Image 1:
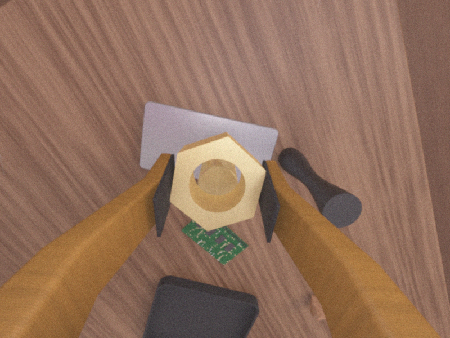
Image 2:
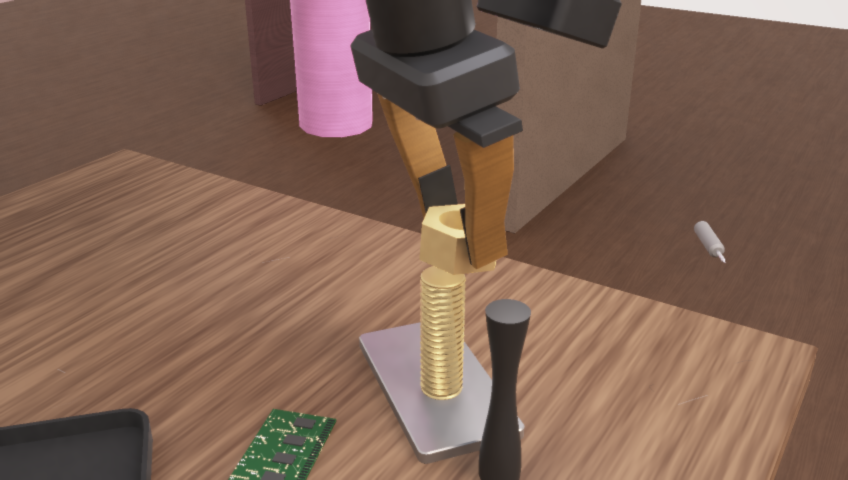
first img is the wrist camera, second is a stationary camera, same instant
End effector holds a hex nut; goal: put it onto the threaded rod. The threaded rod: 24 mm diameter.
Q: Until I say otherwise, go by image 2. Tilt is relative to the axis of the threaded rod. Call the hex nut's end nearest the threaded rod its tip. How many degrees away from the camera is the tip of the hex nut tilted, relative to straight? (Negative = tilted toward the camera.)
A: -2.1°
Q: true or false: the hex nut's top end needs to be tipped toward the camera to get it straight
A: true
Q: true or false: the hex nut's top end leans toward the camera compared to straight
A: false
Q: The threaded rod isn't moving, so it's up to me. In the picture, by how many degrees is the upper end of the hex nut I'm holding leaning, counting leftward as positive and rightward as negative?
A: -4.0°
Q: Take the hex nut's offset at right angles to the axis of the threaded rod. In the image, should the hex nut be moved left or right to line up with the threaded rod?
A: Left
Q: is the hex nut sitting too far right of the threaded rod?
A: yes
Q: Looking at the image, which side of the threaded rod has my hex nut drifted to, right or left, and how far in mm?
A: Right, 8.4 mm
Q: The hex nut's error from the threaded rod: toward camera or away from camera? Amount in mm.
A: Away from camera, 5.9 mm.
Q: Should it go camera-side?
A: Yes.
